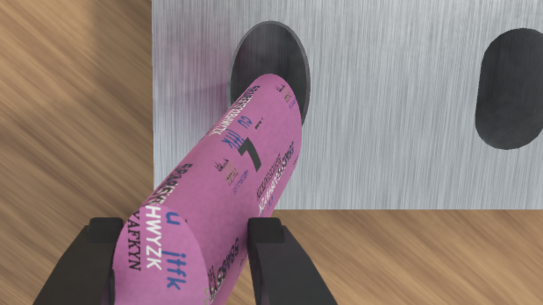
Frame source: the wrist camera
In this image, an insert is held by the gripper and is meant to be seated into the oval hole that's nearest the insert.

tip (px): (269, 133)
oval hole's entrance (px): (268, 90)
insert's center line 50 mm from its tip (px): (218, 207)
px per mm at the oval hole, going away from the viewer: 3.3
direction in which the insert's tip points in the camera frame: [0.33, -0.28, 0.90]
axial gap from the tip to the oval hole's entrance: 4 mm
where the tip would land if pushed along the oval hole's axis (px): (267, 128)
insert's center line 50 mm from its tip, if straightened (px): (294, 212)
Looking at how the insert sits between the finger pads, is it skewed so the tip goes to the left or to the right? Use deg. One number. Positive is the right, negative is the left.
+19.1
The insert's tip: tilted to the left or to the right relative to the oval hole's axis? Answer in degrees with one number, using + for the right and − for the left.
+18.0
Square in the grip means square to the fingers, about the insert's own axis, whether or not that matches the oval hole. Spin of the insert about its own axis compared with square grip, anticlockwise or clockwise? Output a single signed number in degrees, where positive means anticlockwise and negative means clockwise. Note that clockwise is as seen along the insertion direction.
0.0
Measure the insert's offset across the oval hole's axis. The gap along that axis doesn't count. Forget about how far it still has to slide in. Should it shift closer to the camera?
Yes
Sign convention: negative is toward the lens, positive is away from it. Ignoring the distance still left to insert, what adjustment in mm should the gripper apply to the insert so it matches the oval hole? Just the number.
-11
